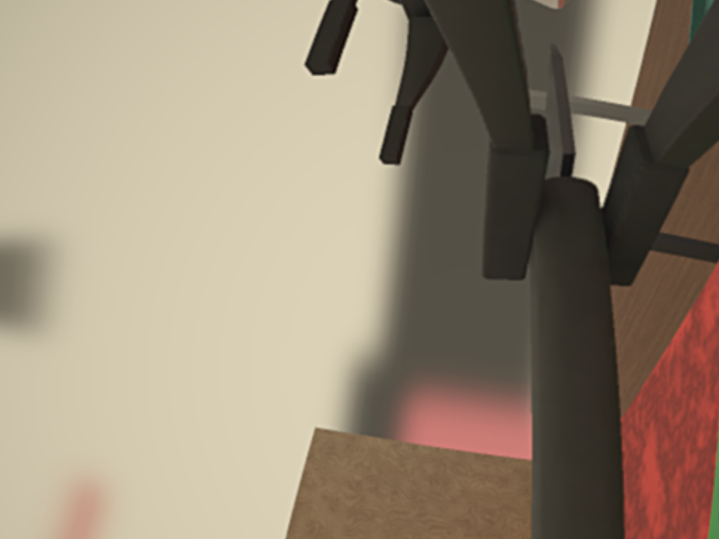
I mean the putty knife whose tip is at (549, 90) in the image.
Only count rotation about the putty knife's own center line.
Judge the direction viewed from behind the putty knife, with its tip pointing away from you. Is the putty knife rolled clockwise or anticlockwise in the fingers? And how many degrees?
4° anticlockwise
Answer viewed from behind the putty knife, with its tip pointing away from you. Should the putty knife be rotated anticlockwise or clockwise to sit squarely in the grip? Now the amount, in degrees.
4° clockwise
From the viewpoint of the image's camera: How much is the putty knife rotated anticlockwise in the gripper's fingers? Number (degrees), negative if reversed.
4
